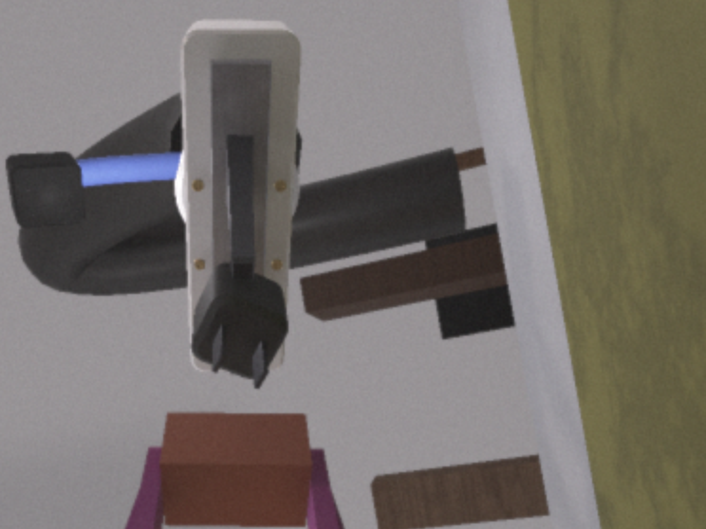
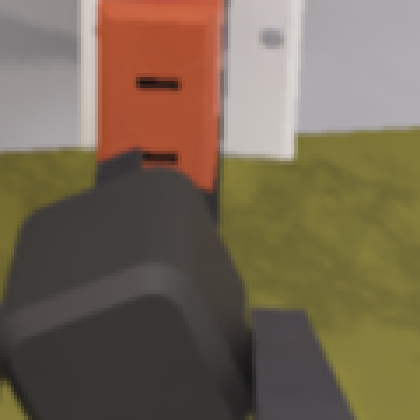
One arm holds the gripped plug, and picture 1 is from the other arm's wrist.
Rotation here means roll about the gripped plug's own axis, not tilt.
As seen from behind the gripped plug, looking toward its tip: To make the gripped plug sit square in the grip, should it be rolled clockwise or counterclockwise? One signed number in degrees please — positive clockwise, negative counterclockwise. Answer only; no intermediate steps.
24

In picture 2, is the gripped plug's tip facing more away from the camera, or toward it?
Away

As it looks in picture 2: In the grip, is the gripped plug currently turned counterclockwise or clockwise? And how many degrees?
24° counterclockwise

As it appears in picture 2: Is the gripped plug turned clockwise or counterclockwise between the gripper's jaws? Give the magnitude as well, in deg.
24° counterclockwise
